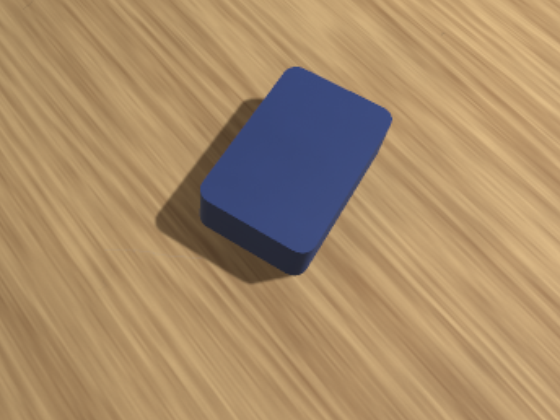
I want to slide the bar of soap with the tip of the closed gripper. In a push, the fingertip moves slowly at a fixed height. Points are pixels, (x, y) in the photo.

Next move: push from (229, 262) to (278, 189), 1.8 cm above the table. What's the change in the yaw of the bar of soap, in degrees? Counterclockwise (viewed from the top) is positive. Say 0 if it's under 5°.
0
